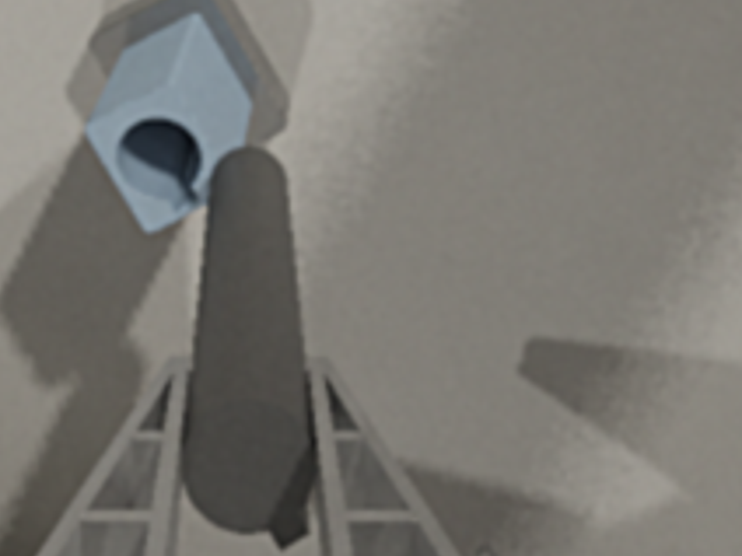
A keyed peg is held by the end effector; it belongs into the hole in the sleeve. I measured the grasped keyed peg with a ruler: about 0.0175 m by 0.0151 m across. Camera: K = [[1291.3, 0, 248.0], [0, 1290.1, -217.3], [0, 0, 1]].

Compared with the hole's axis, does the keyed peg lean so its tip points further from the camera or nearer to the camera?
Further
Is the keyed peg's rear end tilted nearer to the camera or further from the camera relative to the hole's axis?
Nearer
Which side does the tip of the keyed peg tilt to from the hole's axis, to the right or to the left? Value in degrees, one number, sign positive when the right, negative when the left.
-2
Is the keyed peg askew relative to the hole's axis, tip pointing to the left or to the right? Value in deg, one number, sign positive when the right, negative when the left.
-2
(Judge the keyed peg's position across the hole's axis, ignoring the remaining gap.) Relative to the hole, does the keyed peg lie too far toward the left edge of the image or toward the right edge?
It lies too far toward the right edge.
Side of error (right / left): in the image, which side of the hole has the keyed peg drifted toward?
Right
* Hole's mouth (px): (159, 158)
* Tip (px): (248, 185)
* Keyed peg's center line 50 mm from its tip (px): (248, 289)
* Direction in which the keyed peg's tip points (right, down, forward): [0.00, 0.00, 1.00]
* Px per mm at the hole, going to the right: 5.2
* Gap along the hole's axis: 5.4 mm
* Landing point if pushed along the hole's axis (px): (250, 172)
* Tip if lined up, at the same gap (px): (154, 171)
